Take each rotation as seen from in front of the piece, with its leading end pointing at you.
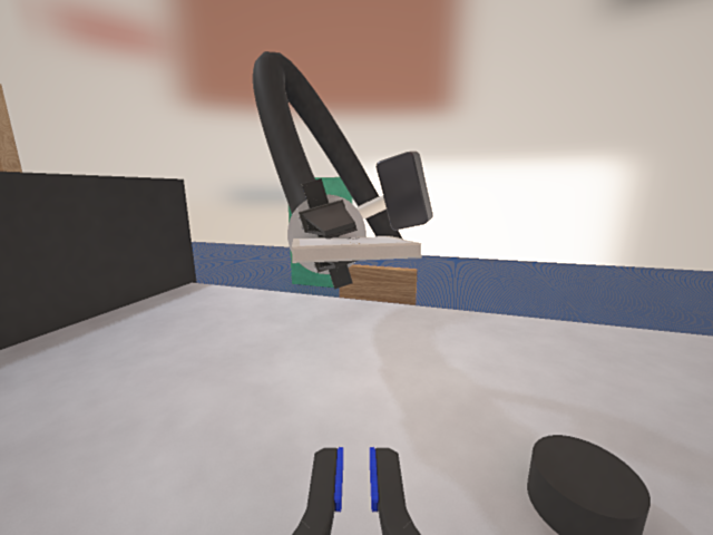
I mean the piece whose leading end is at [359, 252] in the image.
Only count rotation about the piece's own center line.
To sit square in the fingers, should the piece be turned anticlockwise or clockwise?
Anticlockwise
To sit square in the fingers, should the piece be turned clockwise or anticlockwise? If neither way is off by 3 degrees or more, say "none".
Anticlockwise
